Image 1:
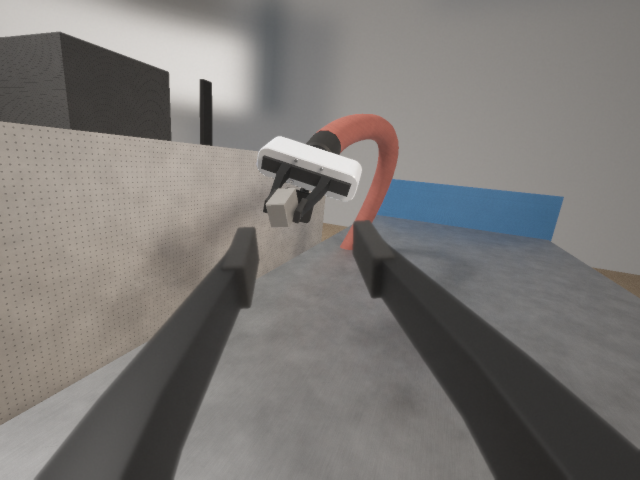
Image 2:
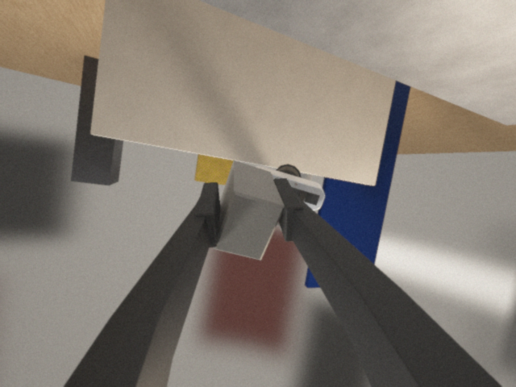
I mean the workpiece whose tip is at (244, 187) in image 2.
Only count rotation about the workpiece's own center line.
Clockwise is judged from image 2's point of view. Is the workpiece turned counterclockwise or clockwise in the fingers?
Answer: clockwise
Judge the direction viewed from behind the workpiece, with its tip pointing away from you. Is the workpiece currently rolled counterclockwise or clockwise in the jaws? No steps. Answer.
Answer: clockwise
